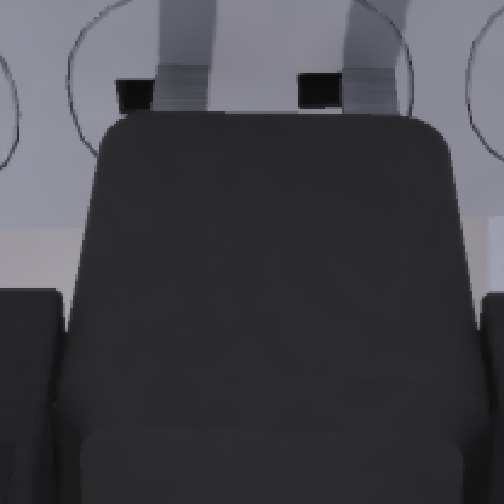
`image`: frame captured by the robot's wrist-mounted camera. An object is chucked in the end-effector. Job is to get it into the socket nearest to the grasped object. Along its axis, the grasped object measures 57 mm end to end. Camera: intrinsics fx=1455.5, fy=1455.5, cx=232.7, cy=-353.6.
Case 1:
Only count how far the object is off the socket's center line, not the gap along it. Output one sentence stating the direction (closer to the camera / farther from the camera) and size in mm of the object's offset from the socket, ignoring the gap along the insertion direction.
The object is 3 mm closer to the camera.
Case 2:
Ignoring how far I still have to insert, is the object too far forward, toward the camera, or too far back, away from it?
It's too far forward.
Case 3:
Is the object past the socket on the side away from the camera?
No
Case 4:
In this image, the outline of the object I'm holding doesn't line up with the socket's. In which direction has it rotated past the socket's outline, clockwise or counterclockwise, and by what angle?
Clockwise, 3°.
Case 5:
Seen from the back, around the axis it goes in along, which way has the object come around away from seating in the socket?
Clockwise
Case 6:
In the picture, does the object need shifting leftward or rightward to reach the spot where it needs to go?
It needs shifting leftward.
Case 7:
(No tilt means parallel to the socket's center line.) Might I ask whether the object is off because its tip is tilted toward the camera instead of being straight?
No
